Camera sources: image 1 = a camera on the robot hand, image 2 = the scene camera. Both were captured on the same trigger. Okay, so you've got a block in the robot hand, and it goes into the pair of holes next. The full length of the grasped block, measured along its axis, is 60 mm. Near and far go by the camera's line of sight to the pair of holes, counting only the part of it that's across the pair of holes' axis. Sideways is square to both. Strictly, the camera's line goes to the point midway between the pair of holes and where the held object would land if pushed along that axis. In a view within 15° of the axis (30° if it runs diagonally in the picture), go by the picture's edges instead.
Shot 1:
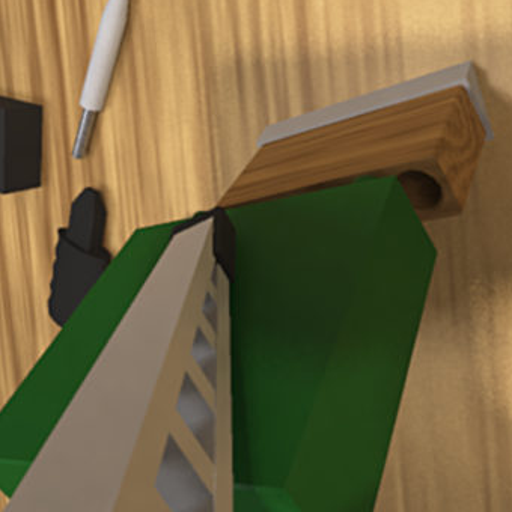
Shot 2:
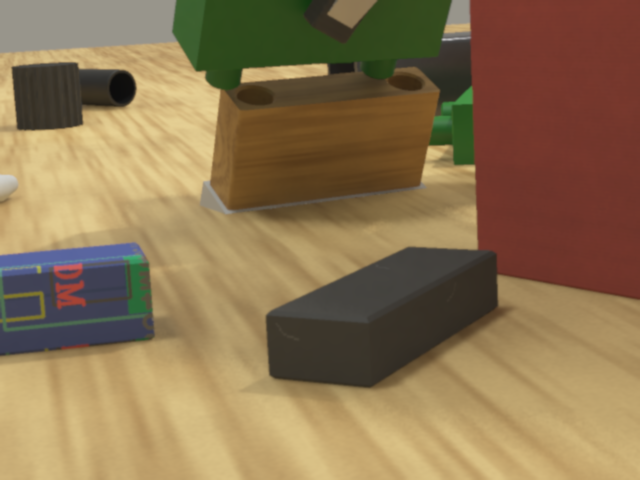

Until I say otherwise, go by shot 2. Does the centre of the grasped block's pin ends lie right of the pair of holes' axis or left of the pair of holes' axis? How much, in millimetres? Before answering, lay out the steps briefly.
Leading end at [301, 76], pair of holes at [332, 88]
Gap along the axis ≈ 1.8 mm
Pushed straight in, it lands at [300, 83]
Its miss has a component of 32.4 px left
Scale that way ≈ 4.3 px/mm
Offset = 32.4 / 4.3 = 7.5 mm
Answer: left, 7.5 mm
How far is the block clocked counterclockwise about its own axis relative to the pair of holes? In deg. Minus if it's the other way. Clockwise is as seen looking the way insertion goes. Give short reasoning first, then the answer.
Across its leading end, its midline runs from [205, 82] to [391, 70]
Matched to the pair of holes, that would run from [206, 84] to [390, 69]
So it's rolled about 2° clockwise
Answer: -2
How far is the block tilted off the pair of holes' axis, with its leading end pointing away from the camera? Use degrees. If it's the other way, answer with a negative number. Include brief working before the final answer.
If it were straight, the block would be seen about 63° from end-on
It's seen about 60° from end-on
Its back end leans 63 - 60 = 3° toward the camera, so its leading end points away from the camera
Answer: +3
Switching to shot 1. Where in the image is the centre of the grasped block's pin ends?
[284, 208]
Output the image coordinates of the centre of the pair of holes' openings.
[324, 211]
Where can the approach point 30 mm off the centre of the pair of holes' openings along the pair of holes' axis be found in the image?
[261, 323]
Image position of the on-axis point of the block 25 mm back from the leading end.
[234, 305]
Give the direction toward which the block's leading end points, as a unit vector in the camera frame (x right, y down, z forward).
[0.39, -0.56, 0.73]
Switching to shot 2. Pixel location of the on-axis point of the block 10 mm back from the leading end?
[308, 39]
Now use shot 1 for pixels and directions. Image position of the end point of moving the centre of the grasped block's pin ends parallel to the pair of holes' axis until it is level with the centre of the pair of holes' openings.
[288, 203]
